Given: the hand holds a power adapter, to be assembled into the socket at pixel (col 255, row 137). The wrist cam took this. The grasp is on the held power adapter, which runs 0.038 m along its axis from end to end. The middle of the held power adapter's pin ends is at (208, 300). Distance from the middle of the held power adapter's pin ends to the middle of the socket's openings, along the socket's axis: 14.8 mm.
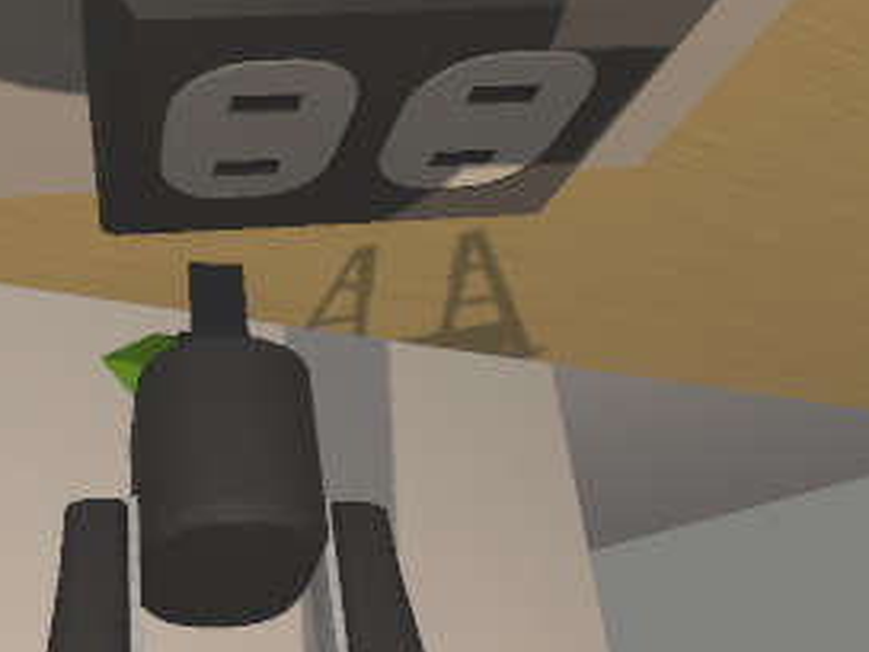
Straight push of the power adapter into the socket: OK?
No. Swing the power adapter's back end 15 degrees away from the camera, pivoting on its tip. Move the power adapter 8 mm right and 10 mm towards the camera. Then push it straight in.
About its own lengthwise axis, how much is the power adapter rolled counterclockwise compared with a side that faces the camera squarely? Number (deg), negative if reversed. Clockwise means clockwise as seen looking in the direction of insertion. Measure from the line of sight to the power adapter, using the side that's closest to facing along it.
-10
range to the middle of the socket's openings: 13.2 cm
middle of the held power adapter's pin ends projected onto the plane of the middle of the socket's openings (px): (195, 192)
